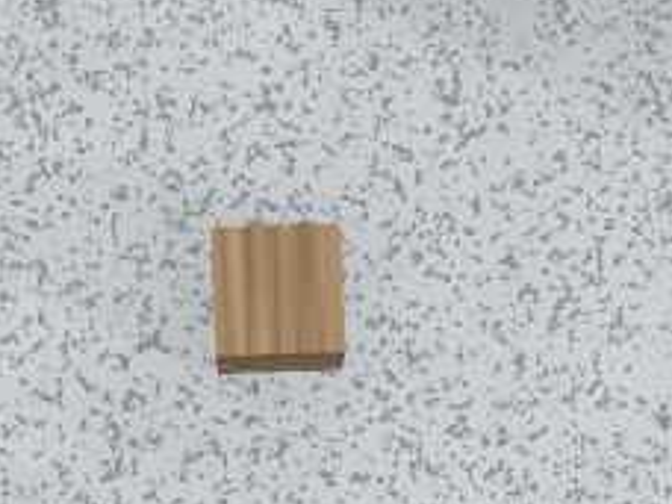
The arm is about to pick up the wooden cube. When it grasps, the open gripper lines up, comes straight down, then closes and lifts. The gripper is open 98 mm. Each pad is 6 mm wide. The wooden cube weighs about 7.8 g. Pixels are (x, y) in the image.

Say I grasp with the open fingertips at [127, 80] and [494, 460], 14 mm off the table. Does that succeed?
No
